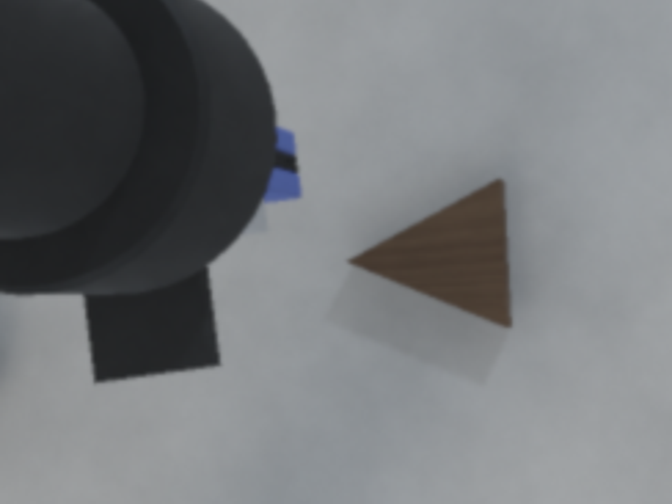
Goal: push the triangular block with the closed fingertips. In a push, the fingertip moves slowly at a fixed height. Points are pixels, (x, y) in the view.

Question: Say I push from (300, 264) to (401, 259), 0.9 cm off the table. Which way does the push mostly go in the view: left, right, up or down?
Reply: right

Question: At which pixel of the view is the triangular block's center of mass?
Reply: (453, 256)

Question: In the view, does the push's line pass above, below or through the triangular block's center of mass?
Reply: Through it

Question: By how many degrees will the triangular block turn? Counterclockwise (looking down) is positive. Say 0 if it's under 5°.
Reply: 0
